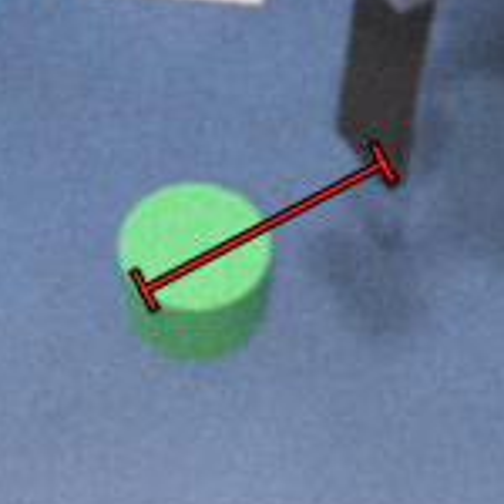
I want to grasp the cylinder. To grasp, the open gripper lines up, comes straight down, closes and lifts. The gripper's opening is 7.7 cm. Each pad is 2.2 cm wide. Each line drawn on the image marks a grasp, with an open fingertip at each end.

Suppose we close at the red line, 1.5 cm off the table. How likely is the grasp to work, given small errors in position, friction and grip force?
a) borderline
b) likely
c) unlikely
c
